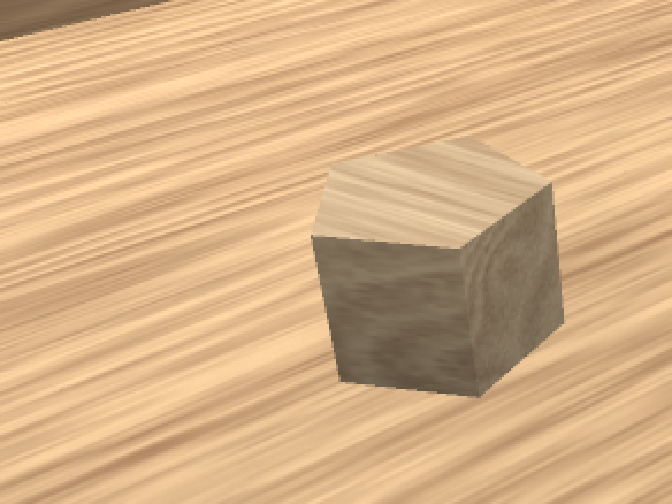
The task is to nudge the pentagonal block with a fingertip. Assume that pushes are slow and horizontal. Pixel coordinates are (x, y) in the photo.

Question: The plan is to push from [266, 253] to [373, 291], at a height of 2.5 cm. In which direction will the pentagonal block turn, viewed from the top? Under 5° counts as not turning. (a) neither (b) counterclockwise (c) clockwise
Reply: b
